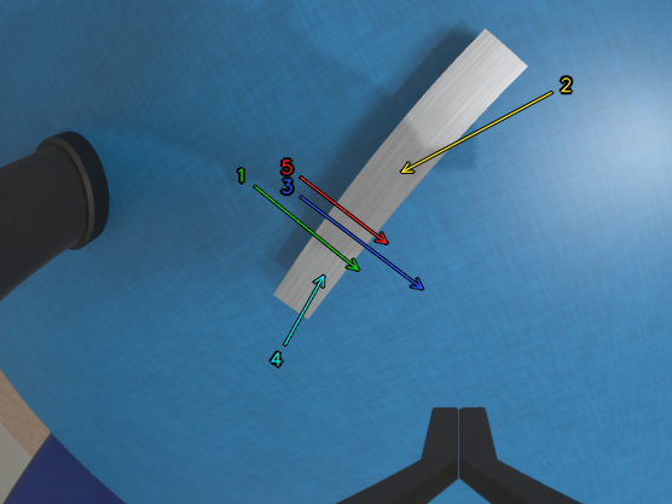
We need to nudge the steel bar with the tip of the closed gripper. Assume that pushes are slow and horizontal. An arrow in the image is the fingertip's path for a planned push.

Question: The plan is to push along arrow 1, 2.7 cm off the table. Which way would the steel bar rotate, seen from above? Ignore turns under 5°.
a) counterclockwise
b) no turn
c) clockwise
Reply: a

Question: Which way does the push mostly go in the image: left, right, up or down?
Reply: right
